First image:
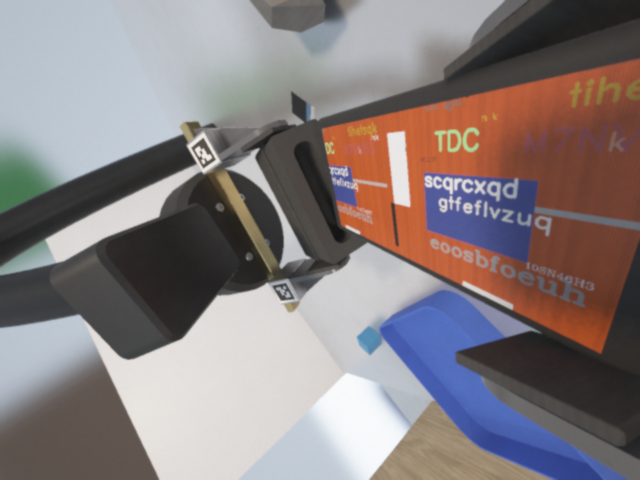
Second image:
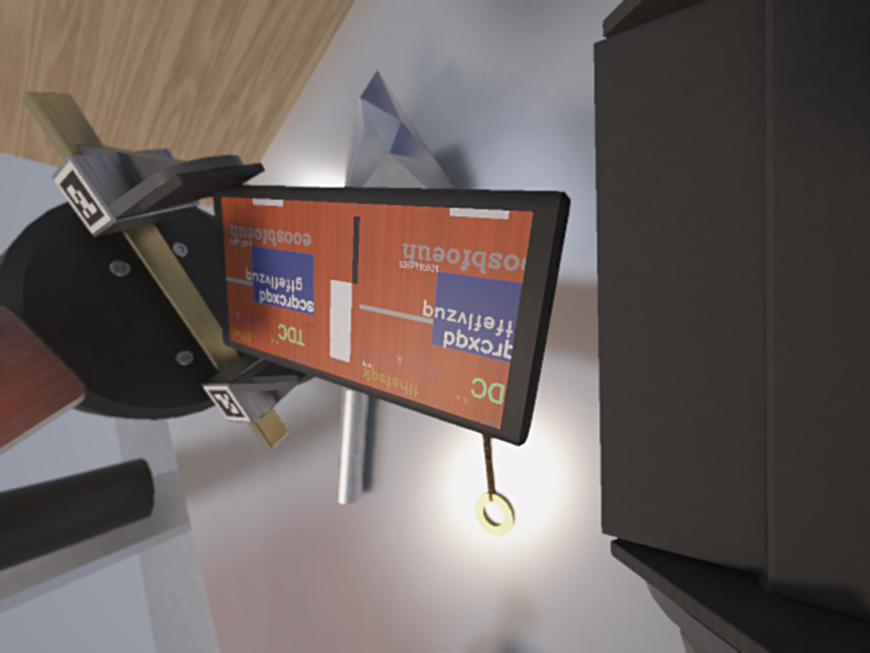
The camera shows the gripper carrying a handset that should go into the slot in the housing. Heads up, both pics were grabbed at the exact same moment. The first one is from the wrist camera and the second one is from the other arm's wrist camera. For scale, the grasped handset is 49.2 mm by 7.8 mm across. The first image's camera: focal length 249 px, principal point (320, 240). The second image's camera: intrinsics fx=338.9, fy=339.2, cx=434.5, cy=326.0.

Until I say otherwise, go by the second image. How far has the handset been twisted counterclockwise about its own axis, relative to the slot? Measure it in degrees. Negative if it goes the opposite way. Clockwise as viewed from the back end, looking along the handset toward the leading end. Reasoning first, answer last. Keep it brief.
Across its leading end, its midline runs from (527, 440) to (569, 198)
Matched to the slot, that would run from (523, 447) to (571, 202)
So it's rolled about 8° clockwise
Final answer: -8
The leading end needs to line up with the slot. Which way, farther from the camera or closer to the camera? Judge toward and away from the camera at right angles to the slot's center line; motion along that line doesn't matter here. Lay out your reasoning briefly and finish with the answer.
The second image: leading end at (546, 330), slot at (602, 296)
The first image: leading end at (334, 177), slot at (324, 194)
Let g be the gap along the axis, d the offset away from the second image's camera, and s the offset downward in the second image
s ≈ 5.7 mm
In the second image it looks 9.6 mm out along the axis: 1.0 g - 0.05 d = 9.6
In the first image it looks 5.8 mm out along the axis: 0.41 g + 0.88 d - 0.25 s = 5.8
Solving: g = 9.8 mm, d = 3.7 mm
Final answer: closer
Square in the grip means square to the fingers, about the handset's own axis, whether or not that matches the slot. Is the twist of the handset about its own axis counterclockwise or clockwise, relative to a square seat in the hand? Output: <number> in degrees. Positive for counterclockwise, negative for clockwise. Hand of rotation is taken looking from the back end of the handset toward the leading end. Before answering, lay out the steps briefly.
Across its leading end, its midline runs from (527, 440) to (569, 198)
Square in the fingers, that would run from (535, 419) to (562, 200)
So it's rolled about 19° counterclockwise
Final answer: 19
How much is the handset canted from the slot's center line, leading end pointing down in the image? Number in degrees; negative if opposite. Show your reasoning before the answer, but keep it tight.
Leading end at (546, 330)
50 mm back along its center line: (342, 291)
If it were straight, that would be at (348, 331)
The difference has a component of 40.1 px up in the image
At about 3.91 px/mm, that's 40.1 / 3.91 = 10.3 mm
Its back end leans asin(10.3 / 50) = 12° that way, so its leading end points down in the image
Final answer: 12
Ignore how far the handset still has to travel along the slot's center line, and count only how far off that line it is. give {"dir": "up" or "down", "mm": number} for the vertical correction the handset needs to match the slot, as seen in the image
{"dir": "up", "mm": 5.7}
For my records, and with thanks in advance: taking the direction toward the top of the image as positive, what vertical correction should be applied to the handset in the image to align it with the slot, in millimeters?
+5.7 mm
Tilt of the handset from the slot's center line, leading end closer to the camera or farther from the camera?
farther
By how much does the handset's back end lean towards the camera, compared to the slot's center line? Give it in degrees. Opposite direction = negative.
3
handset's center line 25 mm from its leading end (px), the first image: (367, 182)
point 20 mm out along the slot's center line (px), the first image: (344, 190)
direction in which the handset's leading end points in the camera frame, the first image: [-0.41, -0.29, 0.86]
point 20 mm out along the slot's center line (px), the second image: (487, 302)
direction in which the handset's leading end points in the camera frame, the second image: [0.88, 0.19, -0.42]
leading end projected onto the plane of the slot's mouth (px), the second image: (604, 330)
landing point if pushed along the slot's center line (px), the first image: (326, 180)
